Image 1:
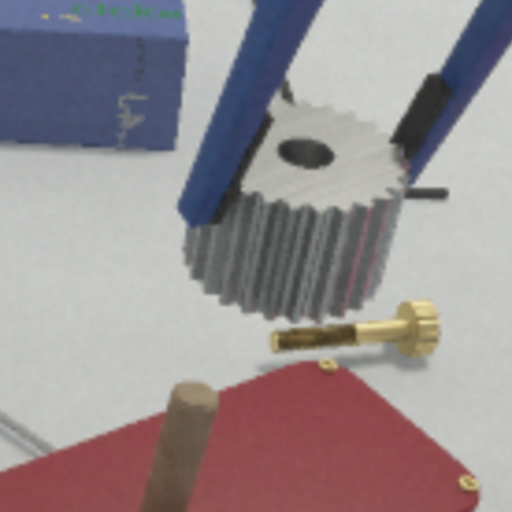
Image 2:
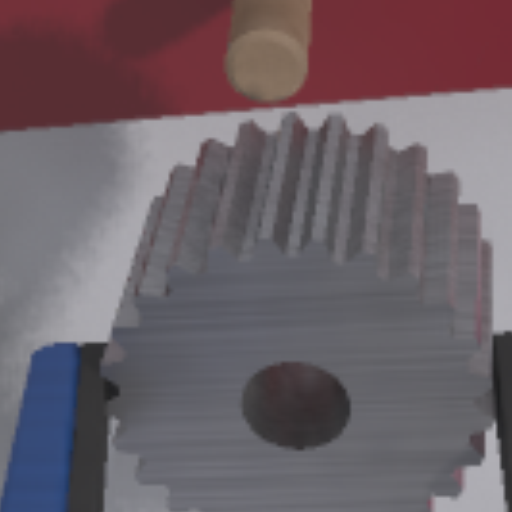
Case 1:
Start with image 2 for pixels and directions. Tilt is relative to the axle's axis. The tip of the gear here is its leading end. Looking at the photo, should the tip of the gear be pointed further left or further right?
It should be pointed further left.

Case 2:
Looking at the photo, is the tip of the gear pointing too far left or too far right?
It's pointing too far right.

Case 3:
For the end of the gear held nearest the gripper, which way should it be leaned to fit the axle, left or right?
right

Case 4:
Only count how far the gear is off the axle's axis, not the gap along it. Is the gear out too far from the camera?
Yes

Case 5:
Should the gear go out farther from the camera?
No

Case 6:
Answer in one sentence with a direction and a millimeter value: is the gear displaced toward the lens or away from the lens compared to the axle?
It is displaced 4.6 mm away from the lens.

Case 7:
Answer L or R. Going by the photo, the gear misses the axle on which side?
R

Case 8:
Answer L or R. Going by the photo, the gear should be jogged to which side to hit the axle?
L
